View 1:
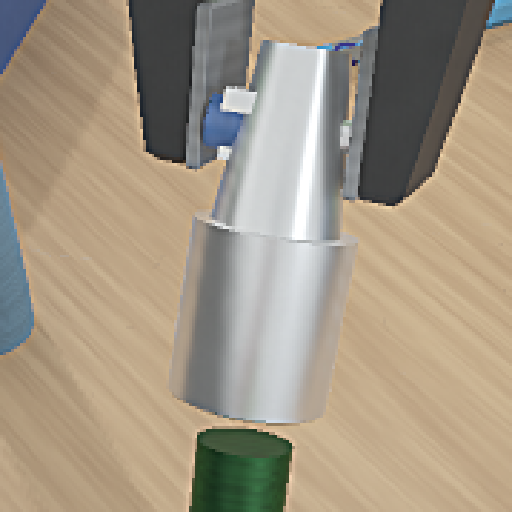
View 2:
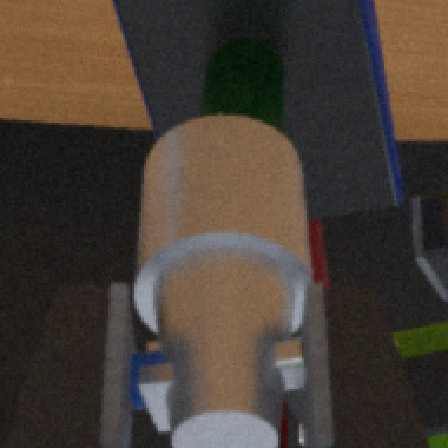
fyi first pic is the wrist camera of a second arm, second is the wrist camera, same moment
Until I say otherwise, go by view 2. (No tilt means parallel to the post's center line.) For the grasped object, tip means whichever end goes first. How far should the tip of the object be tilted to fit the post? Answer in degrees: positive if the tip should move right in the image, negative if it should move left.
+3°
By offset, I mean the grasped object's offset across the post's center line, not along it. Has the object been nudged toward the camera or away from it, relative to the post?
Toward it
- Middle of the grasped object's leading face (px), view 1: (246, 398)
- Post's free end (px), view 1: (244, 441)
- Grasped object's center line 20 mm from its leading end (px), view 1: (270, 258)
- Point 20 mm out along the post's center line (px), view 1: (261, 299)
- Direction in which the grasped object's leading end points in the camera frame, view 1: [-0.15, 0.94, 0.30]
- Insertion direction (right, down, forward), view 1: [-0.10, 0.96, 0.28]
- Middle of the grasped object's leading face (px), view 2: (223, 176)
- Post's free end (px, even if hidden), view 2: (238, 176)
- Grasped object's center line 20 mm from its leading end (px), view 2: (224, 273)
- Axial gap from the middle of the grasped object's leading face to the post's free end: 0.005 m
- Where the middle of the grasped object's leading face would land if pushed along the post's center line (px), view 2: (225, 154)
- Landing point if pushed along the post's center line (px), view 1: (242, 432)
